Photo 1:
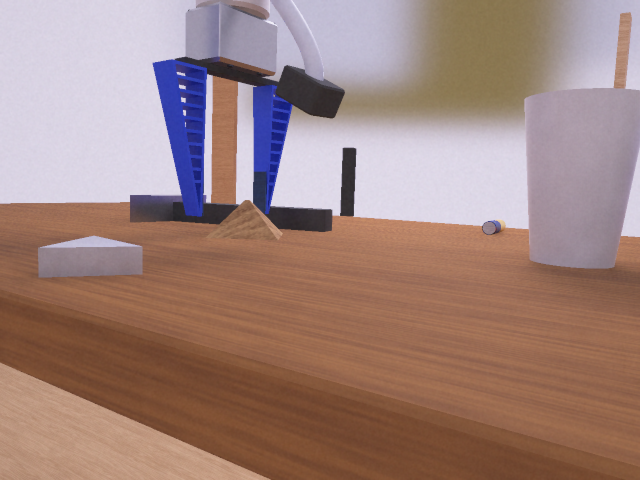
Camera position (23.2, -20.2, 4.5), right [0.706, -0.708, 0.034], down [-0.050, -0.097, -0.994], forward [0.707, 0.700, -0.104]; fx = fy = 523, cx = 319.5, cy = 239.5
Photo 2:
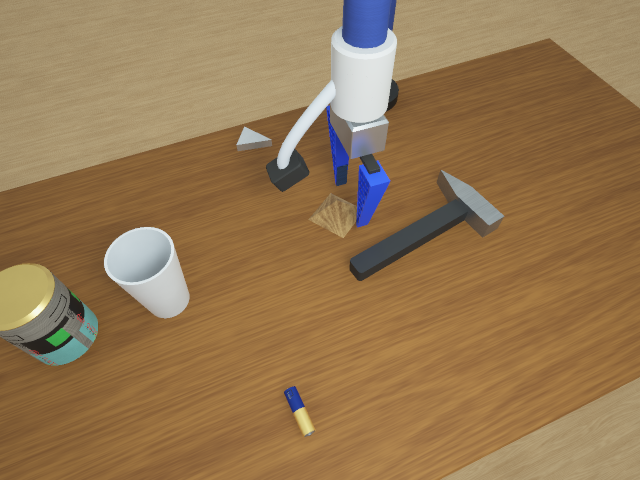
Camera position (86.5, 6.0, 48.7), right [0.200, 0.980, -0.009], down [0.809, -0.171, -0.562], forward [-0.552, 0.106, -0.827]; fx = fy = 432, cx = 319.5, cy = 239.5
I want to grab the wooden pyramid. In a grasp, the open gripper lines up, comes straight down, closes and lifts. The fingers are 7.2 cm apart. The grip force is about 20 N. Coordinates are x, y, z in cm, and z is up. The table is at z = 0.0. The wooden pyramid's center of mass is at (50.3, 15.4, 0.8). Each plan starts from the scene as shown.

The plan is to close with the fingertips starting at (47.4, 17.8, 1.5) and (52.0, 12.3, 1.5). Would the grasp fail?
Yes.

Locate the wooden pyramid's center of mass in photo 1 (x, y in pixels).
(246, 226)

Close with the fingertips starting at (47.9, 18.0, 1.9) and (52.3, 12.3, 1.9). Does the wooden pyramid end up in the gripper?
No.
